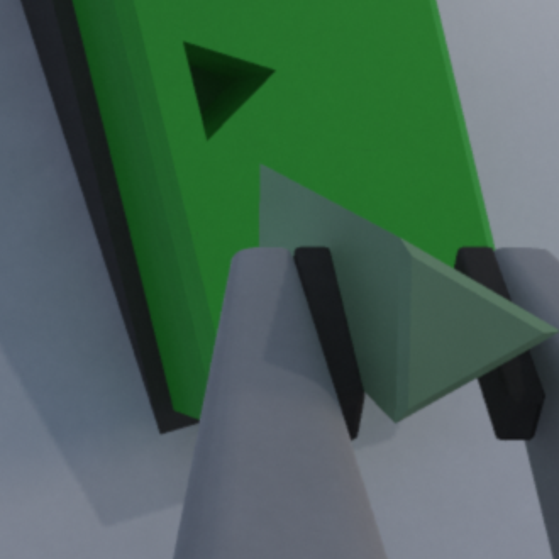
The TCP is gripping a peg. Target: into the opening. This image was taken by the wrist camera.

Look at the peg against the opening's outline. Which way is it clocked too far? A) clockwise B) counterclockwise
A

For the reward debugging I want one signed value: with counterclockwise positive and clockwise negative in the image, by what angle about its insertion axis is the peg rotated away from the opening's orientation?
-13.7°

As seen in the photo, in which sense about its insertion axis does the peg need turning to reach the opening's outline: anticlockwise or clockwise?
anticlockwise

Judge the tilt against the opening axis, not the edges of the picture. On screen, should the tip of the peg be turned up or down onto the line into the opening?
down

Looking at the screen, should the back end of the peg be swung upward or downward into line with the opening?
upward

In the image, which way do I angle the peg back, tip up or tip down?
Tip down

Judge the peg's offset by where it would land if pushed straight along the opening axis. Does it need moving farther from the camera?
Yes.

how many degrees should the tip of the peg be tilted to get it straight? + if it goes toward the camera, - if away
+12.6°

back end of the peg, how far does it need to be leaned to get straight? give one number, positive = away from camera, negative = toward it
+12.6°

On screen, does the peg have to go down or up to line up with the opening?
Up

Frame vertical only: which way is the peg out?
Toward the bottom
